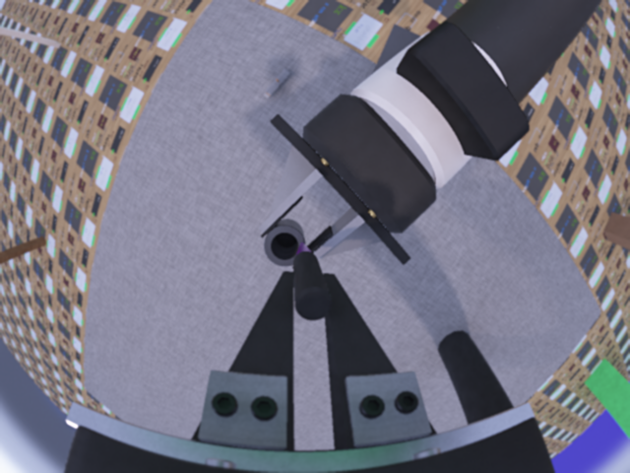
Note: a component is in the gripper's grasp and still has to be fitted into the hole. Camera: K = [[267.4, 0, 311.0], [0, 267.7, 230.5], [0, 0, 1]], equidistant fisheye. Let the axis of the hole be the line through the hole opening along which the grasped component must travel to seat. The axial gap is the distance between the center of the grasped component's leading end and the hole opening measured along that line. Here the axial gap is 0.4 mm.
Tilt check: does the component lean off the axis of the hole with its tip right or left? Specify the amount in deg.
left, 1°

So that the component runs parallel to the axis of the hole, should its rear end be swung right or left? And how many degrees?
left, 1°

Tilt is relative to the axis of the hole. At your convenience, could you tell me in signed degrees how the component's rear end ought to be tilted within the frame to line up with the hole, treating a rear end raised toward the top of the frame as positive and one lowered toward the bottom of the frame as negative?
+2°

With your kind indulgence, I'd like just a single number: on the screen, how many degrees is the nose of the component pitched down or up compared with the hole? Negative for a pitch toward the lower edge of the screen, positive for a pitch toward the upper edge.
+2°

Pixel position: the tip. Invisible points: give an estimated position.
(302, 243)

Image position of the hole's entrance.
(284, 246)

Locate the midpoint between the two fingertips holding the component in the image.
(308, 276)

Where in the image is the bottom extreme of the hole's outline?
(284, 260)

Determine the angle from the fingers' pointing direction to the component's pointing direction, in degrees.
23°

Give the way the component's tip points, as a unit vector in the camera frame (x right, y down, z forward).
[-0.08, -0.17, 0.98]

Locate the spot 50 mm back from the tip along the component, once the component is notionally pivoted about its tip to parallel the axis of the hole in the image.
(305, 269)

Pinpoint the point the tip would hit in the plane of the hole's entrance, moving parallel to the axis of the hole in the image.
(302, 243)
